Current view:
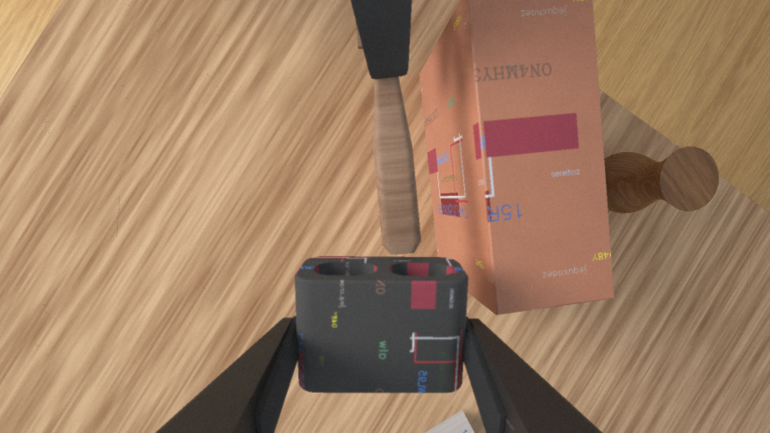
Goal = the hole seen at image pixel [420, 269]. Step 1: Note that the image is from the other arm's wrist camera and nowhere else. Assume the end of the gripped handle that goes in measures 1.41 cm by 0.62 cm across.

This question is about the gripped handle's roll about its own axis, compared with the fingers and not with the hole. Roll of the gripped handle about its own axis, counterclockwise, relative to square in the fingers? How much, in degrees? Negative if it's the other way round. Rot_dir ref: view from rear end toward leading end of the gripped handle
1

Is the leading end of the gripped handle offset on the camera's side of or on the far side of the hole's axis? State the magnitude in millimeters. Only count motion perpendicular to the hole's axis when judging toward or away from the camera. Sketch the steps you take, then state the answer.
Leading end at (402, 253), hole at (420, 269)
Gap along the axis ≈ 2.0 mm
Pushed straight in, it lands at (402, 258)
Its miss has a component of 9.5 px away from the camera
Scale that way ≈ 0.94 px/mm
Offset = 9.5 / 0.94 = 10.1 mm
=> far side, 10.1 mm

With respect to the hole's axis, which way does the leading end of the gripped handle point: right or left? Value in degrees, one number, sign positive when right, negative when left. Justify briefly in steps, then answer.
Leading end at (402, 253)
50 mm back along its center line: (389, 115)
If it were straight, that would be at (405, 108)
The difference has a component of 17.3 px left
At about 2.89 px/mm, that's 17.3 / 2.89 = 6.0 mm
Its rear end leans asin(6.0 / 50) = 7° that way, so its leading end points right
=> 7

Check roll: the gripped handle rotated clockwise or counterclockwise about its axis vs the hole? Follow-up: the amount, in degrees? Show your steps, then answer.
Across its leading end, its midline runs from (390, 254) to (414, 252)
Matched to the hole, that would run from (390, 254) to (414, 252)
So it's rolled about 0°
=> 0 deg

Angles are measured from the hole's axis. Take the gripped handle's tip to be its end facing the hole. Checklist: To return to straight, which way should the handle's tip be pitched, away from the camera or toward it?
The tip should be pitched 12° away from the camera.

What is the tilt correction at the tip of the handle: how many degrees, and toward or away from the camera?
12° away from the camera

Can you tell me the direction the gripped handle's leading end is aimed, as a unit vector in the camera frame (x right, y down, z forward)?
[0.09, 1.00, -0.03]

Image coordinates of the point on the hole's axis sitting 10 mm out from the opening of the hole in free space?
(421, 239)

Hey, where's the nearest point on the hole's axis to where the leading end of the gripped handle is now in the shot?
(420, 263)
